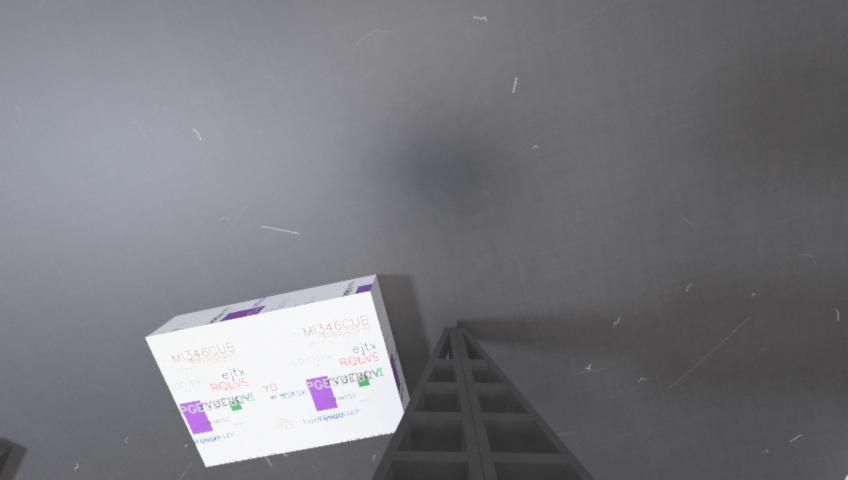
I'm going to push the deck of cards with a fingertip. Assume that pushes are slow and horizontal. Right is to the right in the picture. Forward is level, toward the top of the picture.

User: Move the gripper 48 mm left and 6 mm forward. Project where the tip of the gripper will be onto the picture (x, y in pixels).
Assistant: (348, 324)

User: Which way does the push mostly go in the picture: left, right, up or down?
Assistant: left

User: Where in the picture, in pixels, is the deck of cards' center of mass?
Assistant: (290, 371)

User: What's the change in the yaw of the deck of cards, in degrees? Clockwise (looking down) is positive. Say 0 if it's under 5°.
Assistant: -12
